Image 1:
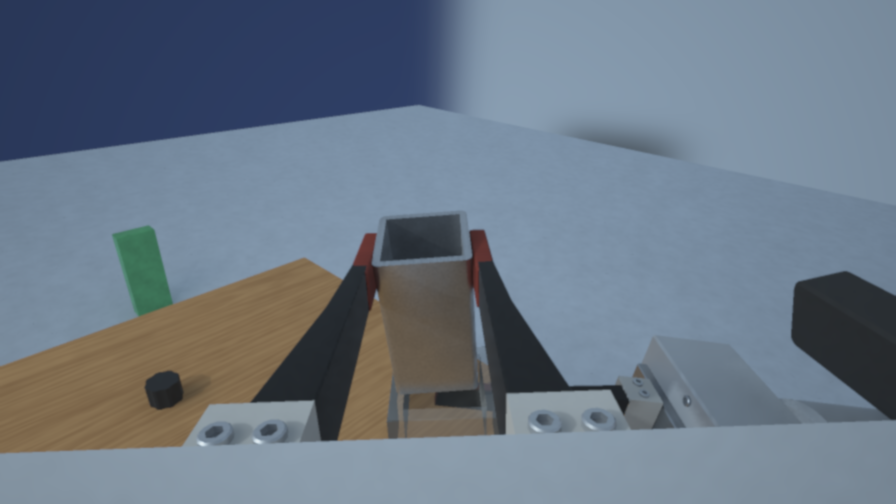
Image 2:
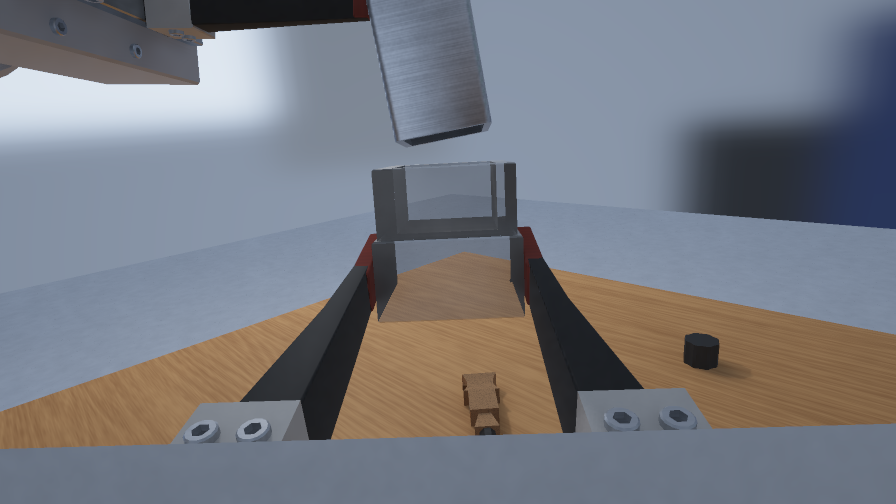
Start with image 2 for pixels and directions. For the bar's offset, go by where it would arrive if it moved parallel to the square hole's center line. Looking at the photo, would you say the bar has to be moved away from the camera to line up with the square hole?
No

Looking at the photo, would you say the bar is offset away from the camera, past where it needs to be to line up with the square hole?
Yes

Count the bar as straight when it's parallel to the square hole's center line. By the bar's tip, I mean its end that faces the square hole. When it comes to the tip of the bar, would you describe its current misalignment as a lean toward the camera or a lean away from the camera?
Toward

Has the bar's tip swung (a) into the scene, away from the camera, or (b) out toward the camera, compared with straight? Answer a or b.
b

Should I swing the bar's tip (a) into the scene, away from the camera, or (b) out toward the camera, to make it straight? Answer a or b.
a

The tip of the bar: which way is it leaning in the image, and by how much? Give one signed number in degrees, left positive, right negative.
-8°
